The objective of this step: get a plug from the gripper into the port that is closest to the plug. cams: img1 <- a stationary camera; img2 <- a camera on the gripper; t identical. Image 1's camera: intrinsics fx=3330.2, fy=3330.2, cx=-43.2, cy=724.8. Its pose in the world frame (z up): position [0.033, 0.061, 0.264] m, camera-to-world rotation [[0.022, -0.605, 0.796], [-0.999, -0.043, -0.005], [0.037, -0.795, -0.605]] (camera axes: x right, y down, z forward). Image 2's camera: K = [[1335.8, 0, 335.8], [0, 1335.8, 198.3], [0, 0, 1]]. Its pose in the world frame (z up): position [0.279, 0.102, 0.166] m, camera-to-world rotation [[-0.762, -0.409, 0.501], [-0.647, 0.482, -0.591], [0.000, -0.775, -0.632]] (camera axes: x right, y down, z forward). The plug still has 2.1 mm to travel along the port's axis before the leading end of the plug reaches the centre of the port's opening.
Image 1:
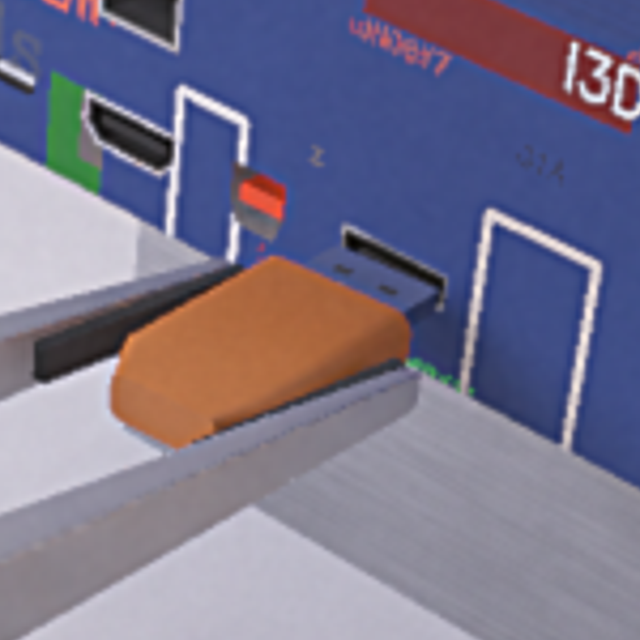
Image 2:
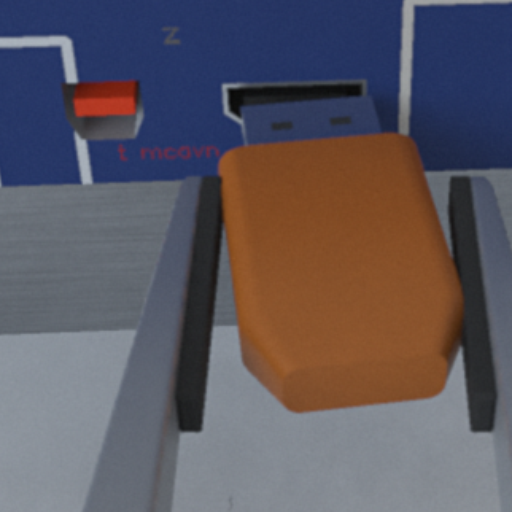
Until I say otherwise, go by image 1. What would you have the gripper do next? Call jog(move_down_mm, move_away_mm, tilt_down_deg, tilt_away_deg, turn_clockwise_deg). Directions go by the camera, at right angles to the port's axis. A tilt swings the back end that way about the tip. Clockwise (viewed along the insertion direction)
jog(-0.8, 0.7, -4, 3, 0)
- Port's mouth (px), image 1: (392, 273)
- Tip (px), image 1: (386, 284)
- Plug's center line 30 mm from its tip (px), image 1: (215, 386)
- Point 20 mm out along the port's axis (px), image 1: (268, 331)
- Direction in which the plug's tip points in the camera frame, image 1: [0.68, -0.44, 0.59]
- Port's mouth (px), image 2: (295, 104)
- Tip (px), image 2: (306, 116)
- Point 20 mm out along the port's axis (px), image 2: (302, 222)
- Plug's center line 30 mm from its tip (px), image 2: (349, 310)
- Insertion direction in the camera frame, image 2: [-0.06, -0.63, 0.77]
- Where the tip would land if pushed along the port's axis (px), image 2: (305, 105)
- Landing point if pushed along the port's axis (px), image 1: (399, 278)
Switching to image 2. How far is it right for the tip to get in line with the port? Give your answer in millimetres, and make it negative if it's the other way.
-1.1
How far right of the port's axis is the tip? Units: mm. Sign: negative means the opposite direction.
1.1
